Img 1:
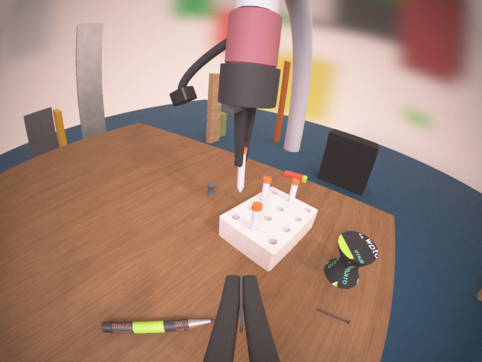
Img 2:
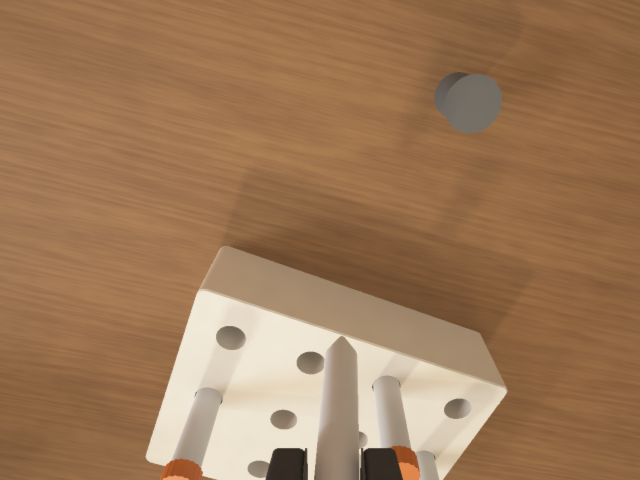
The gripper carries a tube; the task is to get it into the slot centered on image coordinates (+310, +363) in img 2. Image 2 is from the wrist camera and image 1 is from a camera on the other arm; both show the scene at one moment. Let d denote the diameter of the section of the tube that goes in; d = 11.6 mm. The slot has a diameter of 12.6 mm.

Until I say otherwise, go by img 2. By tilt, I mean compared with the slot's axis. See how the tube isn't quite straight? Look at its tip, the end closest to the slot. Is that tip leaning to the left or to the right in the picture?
Right
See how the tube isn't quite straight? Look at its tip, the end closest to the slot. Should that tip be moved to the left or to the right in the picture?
Left
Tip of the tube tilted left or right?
Right
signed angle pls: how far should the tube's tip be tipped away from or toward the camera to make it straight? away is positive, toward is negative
-1.6°
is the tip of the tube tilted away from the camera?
yes
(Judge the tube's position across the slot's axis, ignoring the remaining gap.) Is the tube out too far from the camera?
No
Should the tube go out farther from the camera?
Yes
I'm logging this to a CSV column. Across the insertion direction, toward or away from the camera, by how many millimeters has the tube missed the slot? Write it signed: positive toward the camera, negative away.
26
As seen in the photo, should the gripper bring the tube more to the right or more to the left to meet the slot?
It should bring it more to the left.
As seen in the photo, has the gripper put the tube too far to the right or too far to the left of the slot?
It has put it too far to the right.
